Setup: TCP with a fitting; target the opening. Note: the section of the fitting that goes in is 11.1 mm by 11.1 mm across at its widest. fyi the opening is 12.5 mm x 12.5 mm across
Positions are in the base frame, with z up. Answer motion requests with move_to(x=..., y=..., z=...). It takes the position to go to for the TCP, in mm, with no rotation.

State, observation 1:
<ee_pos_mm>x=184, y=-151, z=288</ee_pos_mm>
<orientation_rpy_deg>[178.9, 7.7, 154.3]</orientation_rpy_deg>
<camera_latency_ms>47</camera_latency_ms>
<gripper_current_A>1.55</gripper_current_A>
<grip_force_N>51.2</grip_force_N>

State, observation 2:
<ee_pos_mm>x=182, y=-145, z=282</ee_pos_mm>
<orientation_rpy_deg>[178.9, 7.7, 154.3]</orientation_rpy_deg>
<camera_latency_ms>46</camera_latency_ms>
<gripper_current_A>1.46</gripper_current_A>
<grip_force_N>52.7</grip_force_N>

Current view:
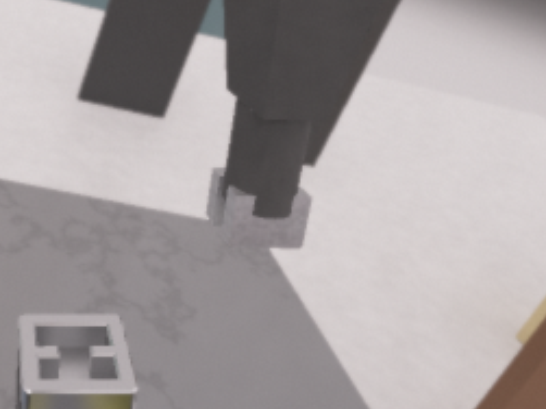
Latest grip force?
52.7 N
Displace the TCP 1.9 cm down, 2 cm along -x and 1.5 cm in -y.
move_to(x=162, y=-160, z=263)
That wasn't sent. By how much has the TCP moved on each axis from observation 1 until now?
x=-2, y=6, z=-6
